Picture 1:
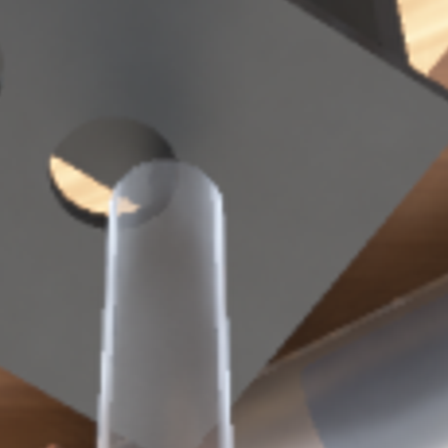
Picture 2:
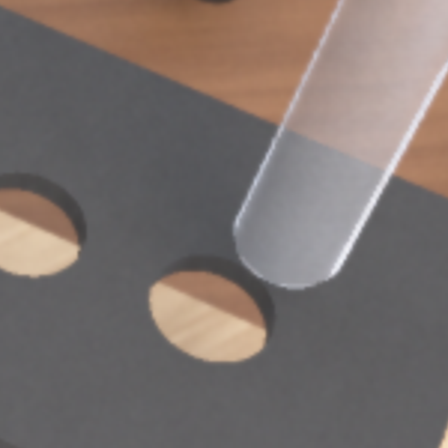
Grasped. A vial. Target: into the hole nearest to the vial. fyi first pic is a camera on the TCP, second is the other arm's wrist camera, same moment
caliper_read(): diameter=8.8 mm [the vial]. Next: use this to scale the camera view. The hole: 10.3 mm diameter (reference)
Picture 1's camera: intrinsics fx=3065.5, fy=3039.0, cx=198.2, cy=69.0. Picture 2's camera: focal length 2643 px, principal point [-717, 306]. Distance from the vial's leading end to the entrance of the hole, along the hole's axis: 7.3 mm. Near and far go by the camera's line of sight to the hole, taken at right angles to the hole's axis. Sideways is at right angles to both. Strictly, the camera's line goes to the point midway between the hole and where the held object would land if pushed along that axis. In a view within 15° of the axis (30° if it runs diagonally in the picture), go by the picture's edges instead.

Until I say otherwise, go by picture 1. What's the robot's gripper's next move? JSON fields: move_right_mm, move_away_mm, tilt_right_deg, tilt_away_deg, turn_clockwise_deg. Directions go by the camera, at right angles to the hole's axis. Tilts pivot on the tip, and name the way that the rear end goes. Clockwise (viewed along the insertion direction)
{"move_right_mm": -4.0, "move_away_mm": 1.0, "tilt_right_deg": 1, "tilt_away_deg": 4, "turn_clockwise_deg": 0}

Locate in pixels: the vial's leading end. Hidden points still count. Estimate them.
[165, 206]

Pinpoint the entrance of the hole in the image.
[114, 174]

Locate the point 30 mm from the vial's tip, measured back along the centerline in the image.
[165, 389]

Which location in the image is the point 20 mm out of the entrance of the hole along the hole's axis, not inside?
[113, 300]

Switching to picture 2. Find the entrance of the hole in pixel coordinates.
[212, 307]

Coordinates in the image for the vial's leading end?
[285, 247]

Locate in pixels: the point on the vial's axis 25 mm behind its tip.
[385, 50]

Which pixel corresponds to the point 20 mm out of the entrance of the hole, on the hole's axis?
[292, 176]

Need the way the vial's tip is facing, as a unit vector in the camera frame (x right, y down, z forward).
[0.02, 0.56, 0.83]

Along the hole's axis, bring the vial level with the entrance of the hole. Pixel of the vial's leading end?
[256, 293]

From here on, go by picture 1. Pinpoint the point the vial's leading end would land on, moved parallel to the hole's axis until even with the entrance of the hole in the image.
[164, 162]
